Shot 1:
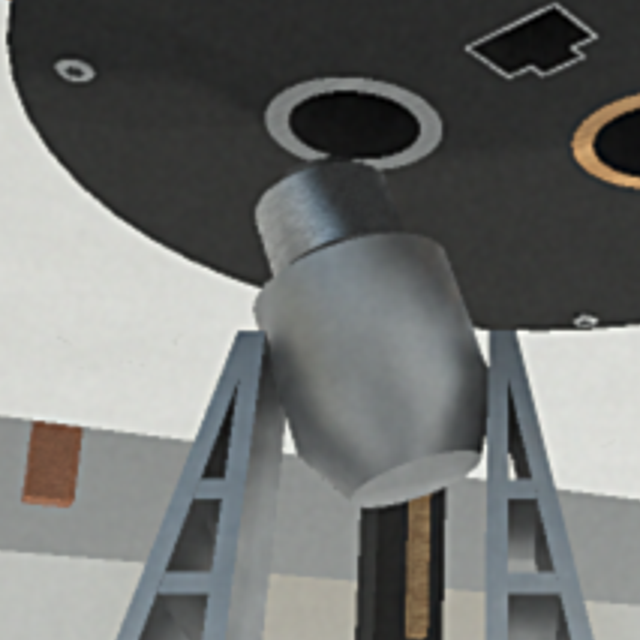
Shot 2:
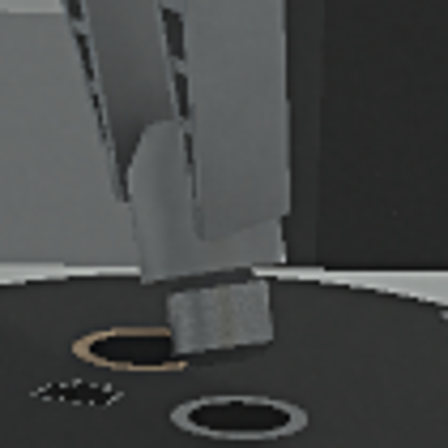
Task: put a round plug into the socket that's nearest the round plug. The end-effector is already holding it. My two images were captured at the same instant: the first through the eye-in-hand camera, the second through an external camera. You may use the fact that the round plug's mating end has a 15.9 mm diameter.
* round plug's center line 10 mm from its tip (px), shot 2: (217, 299)

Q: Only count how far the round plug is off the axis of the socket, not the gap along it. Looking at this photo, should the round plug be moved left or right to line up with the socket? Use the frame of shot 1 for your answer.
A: It should be moved right.

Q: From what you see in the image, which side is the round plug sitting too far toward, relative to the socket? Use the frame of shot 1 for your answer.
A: The left
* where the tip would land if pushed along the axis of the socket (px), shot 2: (224, 427)
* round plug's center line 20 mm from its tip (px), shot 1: (367, 333)
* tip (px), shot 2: (226, 362)
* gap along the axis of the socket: 10.6 mm
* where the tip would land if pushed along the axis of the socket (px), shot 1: (320, 105)
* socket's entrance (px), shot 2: (239, 417)
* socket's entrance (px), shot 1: (354, 126)
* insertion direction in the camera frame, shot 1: [0.00, -0.94, 0.33]

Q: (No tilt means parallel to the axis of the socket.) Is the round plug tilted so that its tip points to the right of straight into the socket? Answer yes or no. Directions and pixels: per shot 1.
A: no
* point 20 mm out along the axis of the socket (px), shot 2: (243, 295)
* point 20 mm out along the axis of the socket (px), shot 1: (347, 273)
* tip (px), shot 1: (316, 184)

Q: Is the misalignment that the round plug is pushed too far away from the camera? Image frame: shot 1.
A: No

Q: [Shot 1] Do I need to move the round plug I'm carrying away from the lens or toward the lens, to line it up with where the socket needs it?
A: I need to move it away from the lens.
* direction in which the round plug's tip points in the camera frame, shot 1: [-0.34, -0.89, 0.31]

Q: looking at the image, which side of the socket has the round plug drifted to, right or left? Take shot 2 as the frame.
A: left

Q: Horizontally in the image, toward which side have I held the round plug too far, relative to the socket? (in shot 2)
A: The left.
